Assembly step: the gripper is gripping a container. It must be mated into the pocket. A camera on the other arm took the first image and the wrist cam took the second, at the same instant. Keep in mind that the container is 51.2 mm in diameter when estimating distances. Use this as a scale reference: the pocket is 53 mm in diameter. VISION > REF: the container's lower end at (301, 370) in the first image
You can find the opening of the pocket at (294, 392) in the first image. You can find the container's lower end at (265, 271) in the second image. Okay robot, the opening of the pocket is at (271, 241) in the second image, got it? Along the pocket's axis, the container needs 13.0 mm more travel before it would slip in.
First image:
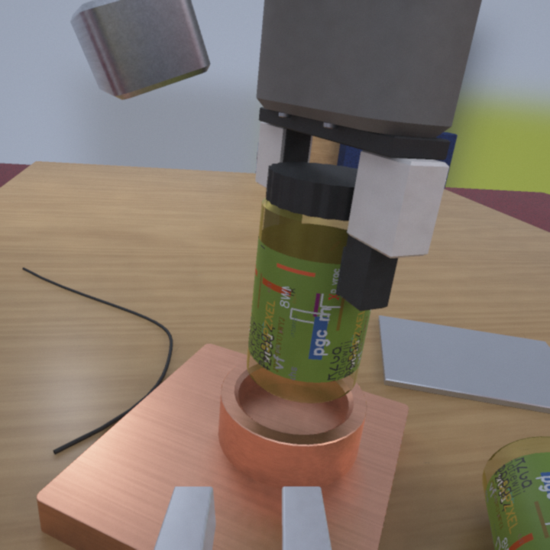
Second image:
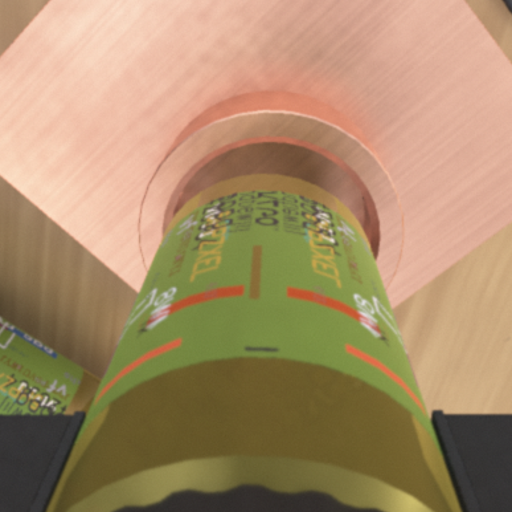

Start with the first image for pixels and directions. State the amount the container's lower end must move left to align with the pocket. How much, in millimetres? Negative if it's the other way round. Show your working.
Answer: Leading end at (301, 370), pocket at (294, 392)
Gap along the axis ≈ 13.0 mm
Pushed straight in, it lands at (297, 393)
Its miss has a component of 3.9 px right
Scale that way ≈ 2.11 px/mm
Offset = 3.9 / 2.11 = 1.8 mm
Final answer: 1.8
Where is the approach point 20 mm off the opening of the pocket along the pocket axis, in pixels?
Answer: (298, 356)
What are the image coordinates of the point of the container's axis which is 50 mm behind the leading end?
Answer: (315, 271)
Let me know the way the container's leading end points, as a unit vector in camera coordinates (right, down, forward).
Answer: [-0.11, 0.92, 0.38]
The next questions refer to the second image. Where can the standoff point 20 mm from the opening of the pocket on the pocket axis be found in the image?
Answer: (270, 281)
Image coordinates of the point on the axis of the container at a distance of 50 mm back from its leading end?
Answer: (259, 434)
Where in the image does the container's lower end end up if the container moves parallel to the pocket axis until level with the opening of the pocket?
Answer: (266, 246)
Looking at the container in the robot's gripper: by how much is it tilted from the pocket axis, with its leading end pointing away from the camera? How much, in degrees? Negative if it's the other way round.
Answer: 0
